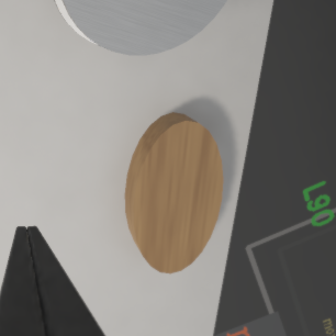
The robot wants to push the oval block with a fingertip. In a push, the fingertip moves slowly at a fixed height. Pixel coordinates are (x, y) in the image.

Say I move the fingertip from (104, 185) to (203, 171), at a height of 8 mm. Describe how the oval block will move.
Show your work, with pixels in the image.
In the image, it goes mostly right.
The center of mass is at (171, 196).
The push's line passes above the center of mass.
Pushing right, above the center of mass, turns it clockwise.
Answer: It slides, and turns clockwise by about 40° (seen from above).
